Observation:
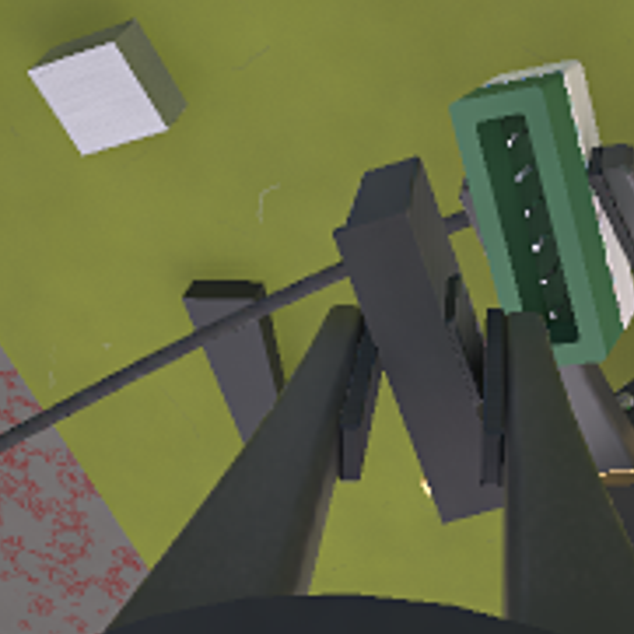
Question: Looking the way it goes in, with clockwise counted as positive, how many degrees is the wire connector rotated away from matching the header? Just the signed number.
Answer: -3

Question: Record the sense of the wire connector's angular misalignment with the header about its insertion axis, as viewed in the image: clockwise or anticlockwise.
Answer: anticlockwise

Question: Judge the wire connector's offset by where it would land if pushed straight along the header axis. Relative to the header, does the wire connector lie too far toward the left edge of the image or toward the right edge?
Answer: It lies too far toward the left edge.

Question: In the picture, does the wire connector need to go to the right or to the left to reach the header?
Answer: It needs to go to the right.

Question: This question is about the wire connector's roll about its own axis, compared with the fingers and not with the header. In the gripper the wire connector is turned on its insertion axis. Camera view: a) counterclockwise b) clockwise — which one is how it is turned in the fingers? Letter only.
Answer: a

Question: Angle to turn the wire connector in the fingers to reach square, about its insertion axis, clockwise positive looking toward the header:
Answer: +20°

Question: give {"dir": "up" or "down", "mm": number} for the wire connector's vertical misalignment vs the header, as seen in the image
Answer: {"dir": "up", "mm": 1.1}

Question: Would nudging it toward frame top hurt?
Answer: Yes

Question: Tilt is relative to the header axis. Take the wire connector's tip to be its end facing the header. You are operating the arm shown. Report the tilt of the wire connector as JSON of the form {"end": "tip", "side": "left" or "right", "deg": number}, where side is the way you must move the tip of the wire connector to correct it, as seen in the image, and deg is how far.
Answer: {"end": "tip", "side": "right", "deg": 19}

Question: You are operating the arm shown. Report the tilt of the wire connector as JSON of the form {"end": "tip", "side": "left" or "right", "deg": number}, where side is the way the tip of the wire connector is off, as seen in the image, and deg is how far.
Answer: {"end": "tip", "side": "left", "deg": 19}

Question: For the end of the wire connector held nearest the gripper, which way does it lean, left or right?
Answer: right
